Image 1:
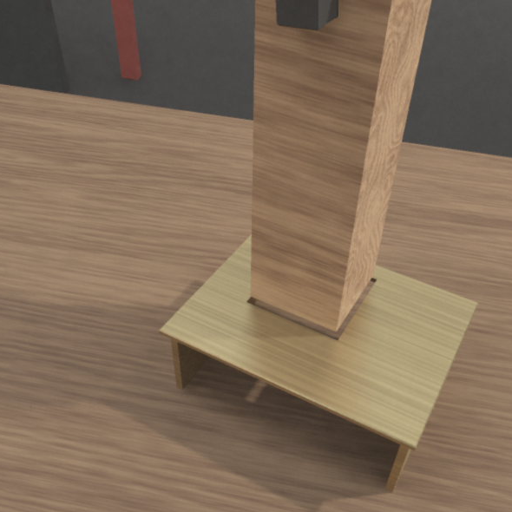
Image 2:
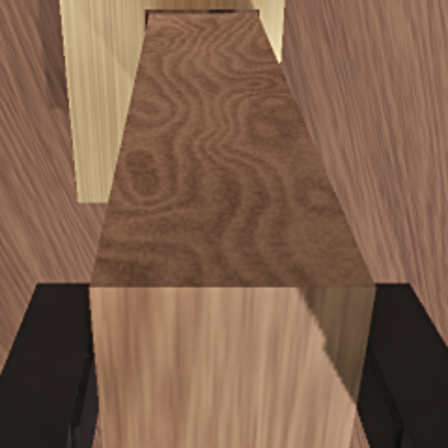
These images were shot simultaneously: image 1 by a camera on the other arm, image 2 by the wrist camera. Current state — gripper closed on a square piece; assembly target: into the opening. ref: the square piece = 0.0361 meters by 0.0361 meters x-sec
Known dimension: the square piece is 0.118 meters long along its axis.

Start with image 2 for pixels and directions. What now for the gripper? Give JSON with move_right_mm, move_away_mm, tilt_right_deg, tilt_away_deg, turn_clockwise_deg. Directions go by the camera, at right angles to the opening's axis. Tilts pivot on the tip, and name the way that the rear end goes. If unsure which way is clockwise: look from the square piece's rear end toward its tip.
{"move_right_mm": -0.5, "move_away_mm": 0.4, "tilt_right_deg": 0, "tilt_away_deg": 0, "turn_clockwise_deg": 0}
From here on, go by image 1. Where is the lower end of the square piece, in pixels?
(313, 285)
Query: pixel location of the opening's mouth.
(313, 290)
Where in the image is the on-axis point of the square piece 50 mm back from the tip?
(326, 174)
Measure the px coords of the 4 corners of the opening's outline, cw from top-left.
(292, 247), (377, 279), (337, 340), (246, 302)
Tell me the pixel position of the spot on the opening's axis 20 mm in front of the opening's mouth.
(318, 251)
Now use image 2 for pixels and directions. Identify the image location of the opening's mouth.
(201, 62)
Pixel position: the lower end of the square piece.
(202, 63)
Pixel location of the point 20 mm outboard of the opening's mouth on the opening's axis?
(203, 86)
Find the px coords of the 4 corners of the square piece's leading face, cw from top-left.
(149, 13), (257, 13), (252, 110), (151, 110)
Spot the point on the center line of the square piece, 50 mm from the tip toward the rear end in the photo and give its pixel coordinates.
(208, 137)
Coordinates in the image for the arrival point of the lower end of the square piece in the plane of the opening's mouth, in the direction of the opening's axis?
(202, 61)
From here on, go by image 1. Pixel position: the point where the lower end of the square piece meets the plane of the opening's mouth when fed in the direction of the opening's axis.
(313, 289)
